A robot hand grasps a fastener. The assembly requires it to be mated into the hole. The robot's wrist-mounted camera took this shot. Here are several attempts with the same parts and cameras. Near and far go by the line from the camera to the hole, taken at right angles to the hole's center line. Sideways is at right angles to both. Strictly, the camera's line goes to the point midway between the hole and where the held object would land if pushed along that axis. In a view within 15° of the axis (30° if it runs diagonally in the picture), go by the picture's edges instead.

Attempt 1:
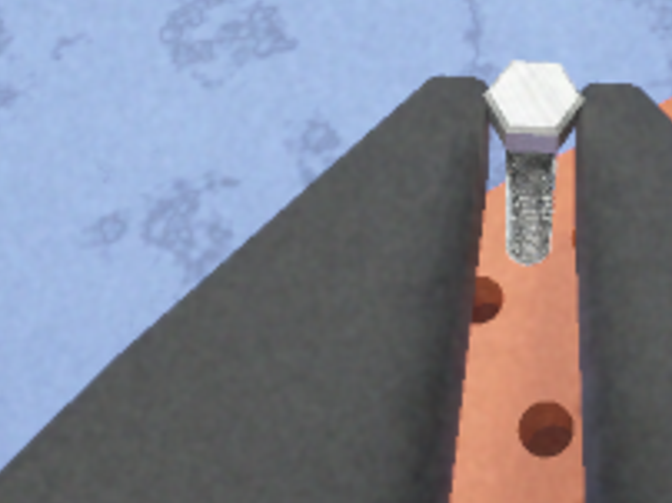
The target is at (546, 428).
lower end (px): (528, 245)

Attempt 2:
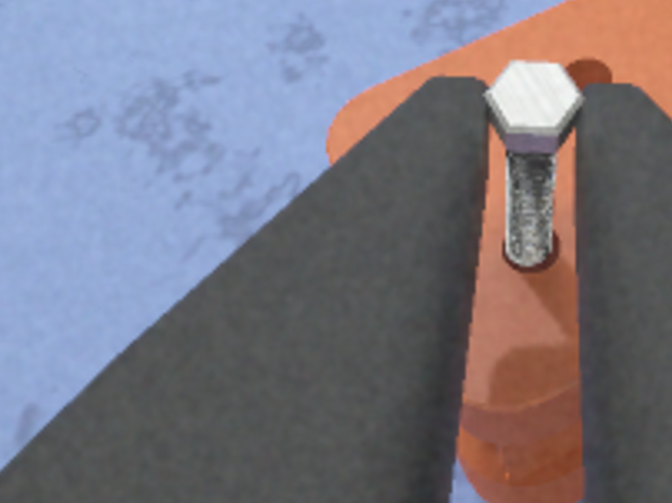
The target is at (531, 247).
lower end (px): (528, 245)

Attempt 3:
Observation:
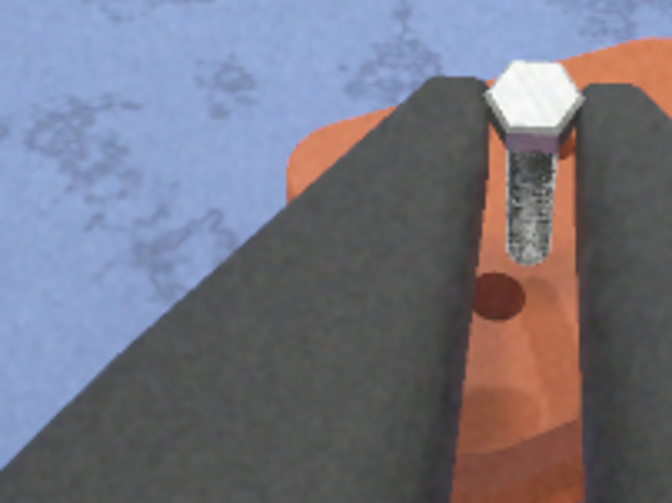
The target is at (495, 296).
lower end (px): (528, 245)

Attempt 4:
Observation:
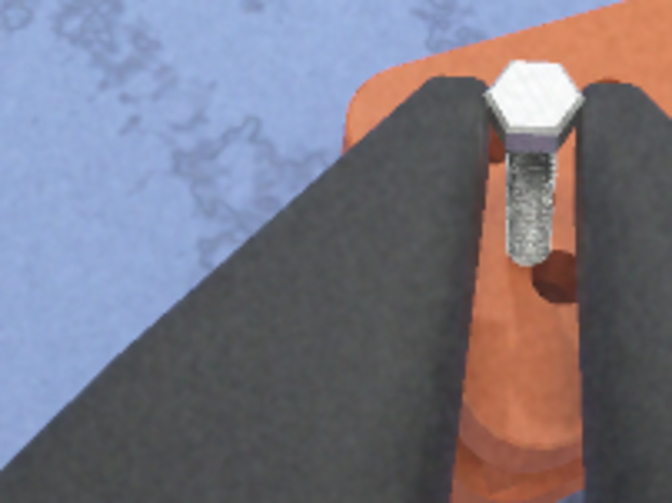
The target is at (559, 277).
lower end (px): (528, 245)

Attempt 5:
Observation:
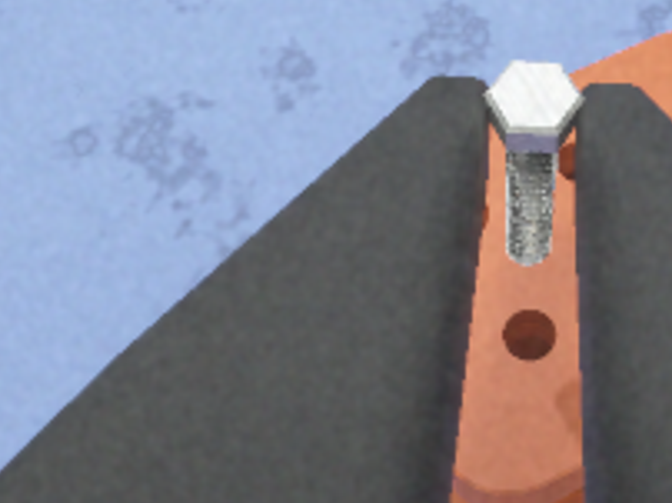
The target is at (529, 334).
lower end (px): (528, 245)

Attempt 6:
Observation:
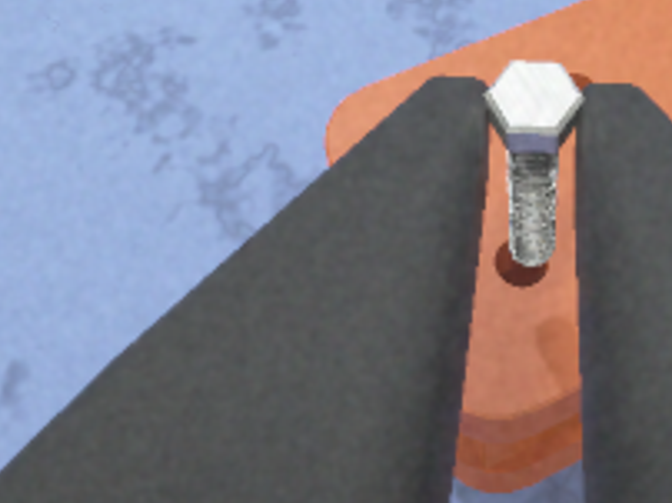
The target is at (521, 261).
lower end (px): (532, 246)

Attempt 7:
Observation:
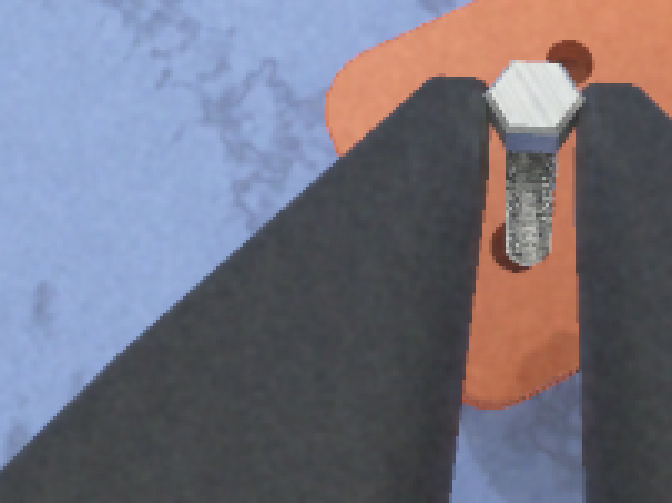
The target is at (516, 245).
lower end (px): (528, 245)
